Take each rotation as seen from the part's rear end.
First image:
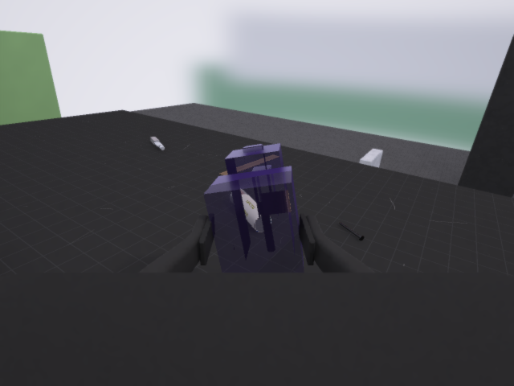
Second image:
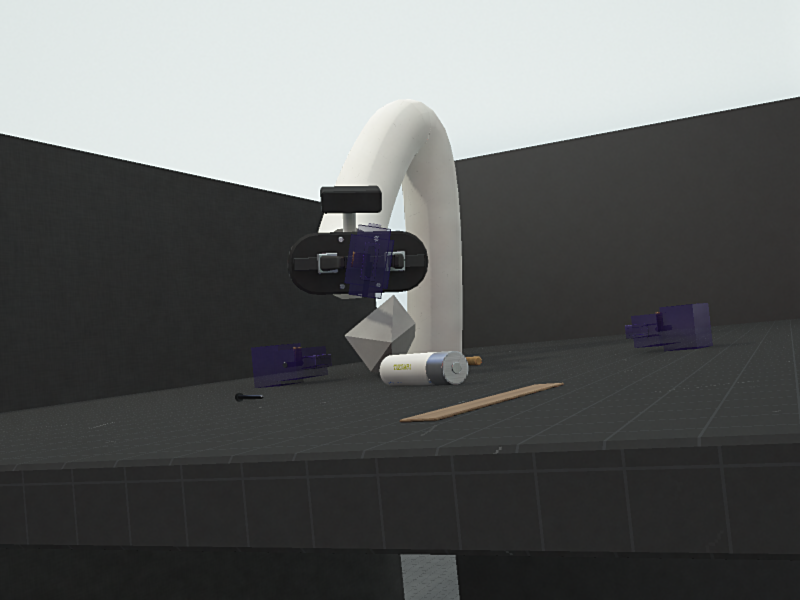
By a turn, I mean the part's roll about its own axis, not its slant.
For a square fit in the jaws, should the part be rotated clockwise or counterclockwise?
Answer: clockwise
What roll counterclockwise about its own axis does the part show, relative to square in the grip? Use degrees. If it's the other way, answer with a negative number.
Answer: 10
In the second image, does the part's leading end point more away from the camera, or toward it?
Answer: toward
